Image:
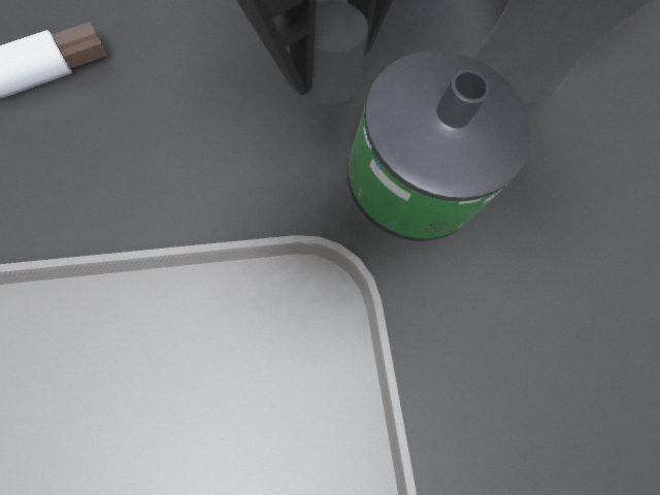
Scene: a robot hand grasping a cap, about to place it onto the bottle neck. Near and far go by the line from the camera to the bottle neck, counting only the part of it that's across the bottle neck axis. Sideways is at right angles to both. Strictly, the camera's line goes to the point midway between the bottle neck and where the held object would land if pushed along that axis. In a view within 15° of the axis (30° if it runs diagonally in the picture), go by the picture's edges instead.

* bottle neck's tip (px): (470, 85)
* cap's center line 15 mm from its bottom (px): (332, 30)
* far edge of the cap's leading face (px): (339, 60)
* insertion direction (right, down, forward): [-0.11, 0.32, 0.94]
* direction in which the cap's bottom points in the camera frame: [-0.06, 0.39, 0.92]
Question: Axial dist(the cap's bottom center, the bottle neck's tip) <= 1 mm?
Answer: no
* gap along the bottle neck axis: 12 mm
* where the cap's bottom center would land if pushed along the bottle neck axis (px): (323, 110)
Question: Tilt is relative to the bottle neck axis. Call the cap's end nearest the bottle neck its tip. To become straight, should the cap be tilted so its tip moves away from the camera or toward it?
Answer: It should be tilted so its tip moves away from the camera.
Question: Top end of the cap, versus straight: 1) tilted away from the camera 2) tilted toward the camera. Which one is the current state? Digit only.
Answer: 1
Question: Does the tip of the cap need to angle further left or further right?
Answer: Further left
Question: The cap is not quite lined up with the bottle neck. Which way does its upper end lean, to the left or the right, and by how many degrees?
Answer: To the left, 4°
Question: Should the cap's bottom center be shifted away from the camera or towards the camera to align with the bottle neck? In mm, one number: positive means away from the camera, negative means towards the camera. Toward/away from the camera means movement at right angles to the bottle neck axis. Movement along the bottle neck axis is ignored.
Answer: 26
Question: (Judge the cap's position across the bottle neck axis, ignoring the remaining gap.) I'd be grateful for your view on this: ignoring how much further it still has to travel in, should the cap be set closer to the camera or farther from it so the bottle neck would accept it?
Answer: farther
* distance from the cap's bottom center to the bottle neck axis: 44 mm
